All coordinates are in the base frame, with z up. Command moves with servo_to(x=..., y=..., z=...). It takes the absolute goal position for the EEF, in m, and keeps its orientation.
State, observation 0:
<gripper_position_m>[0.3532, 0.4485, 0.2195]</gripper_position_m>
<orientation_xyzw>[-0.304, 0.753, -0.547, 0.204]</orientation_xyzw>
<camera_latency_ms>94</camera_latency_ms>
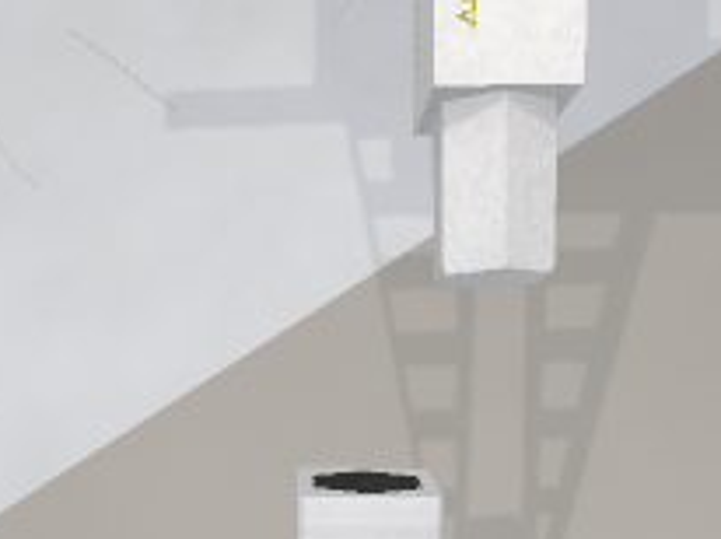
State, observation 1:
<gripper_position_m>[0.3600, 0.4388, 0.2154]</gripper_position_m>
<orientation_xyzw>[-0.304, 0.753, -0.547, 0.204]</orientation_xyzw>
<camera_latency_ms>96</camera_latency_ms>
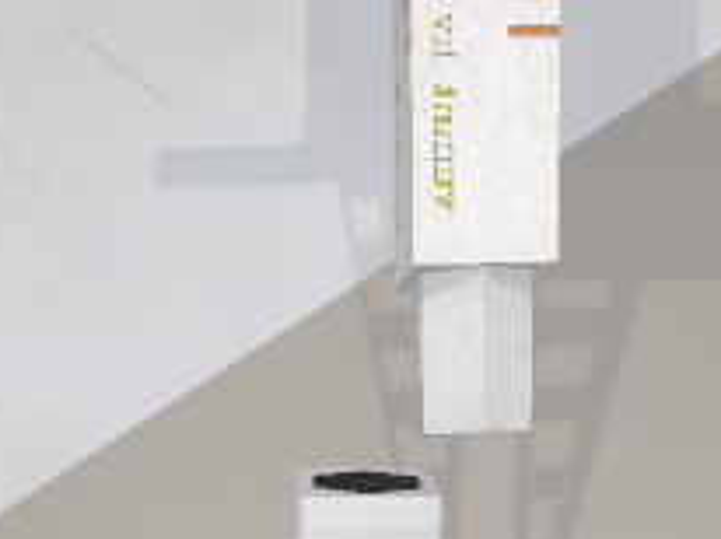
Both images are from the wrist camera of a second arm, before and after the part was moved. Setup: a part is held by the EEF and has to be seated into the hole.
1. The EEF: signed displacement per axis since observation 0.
[0.0068, -0.0097, -0.0041]

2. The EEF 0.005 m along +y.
servo_to(x=0.3600, y=0.4438, z=0.2154)
